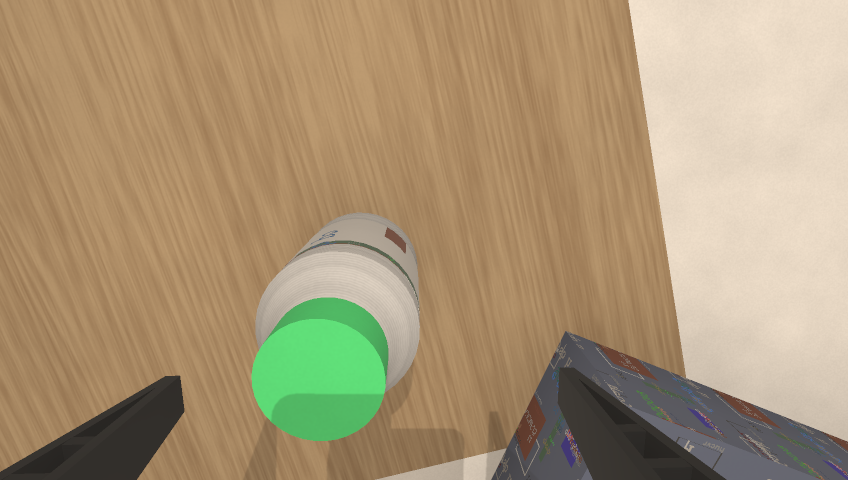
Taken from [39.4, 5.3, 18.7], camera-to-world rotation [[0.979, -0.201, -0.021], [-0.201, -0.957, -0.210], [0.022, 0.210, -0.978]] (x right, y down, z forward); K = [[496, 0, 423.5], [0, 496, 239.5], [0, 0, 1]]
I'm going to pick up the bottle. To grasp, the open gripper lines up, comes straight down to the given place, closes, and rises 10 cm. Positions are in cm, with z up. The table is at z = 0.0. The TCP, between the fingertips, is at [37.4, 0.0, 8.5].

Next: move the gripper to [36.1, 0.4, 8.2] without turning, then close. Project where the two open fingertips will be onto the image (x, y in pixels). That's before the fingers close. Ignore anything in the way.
[126, 382] and [496, 374]

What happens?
It's held firmly, and lifts cleanly.

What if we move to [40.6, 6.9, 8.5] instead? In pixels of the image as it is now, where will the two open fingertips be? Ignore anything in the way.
[238, 40] and [672, 36]

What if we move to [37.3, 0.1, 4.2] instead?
[240, 321] and [514, 315]
